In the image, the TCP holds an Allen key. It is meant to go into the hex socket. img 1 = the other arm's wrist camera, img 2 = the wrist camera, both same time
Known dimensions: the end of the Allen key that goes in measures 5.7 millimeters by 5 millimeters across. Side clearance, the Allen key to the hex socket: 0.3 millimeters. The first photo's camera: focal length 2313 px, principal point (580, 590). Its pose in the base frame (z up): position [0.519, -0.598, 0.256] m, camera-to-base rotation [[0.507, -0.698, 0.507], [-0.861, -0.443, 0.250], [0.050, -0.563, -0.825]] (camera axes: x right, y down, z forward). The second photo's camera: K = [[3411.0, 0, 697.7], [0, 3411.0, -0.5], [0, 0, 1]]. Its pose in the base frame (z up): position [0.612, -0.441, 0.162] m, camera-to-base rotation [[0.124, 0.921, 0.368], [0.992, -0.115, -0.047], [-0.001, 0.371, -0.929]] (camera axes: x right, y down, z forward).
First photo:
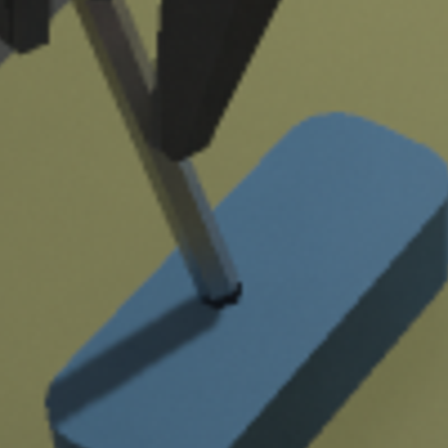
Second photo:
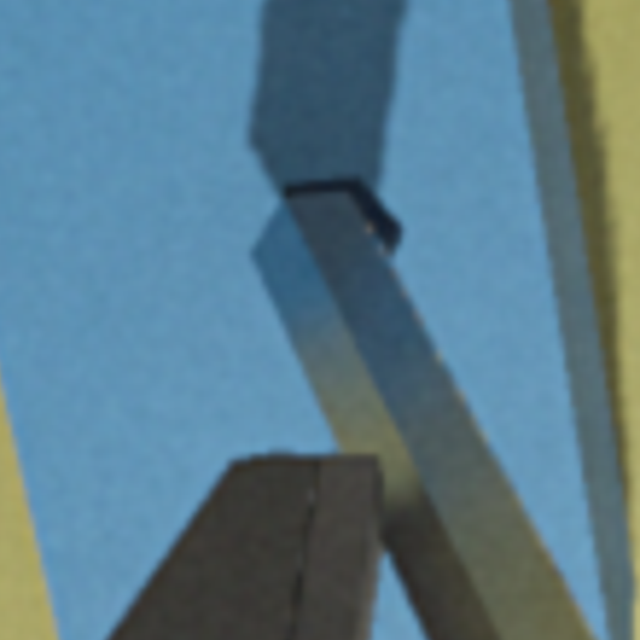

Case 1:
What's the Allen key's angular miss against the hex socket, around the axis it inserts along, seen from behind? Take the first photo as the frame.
9.2 degrees clockwise
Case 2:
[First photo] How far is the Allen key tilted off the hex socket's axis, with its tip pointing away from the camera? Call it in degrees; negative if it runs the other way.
-11.3
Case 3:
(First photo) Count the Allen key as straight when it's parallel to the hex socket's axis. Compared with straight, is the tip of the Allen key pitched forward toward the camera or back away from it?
The tip is pitched forward toward the camera.
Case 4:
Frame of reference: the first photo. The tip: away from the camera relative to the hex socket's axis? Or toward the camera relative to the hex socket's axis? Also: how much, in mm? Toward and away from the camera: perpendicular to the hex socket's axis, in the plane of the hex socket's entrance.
toward, 0.8 mm
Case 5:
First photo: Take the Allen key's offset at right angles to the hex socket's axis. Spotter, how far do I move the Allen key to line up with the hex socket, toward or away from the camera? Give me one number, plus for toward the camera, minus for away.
-0.8 mm
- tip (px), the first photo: (219, 287)
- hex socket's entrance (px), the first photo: (219, 292)
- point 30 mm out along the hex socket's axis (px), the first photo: (199, 124)
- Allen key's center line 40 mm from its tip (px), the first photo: (110, 28)
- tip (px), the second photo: (313, 244)
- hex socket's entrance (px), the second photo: (333, 237)
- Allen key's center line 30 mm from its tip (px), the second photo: (476, 570)
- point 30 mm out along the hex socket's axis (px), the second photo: (248, 605)
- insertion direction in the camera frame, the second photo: [0.00, -0.37, 0.93]
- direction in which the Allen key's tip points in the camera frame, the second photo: [-0.29, -0.32, 0.90]
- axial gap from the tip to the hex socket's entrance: 1.8 mm
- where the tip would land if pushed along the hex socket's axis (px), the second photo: (318, 226)
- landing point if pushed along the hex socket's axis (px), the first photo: (220, 296)
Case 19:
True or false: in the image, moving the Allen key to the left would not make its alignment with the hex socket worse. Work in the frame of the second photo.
False
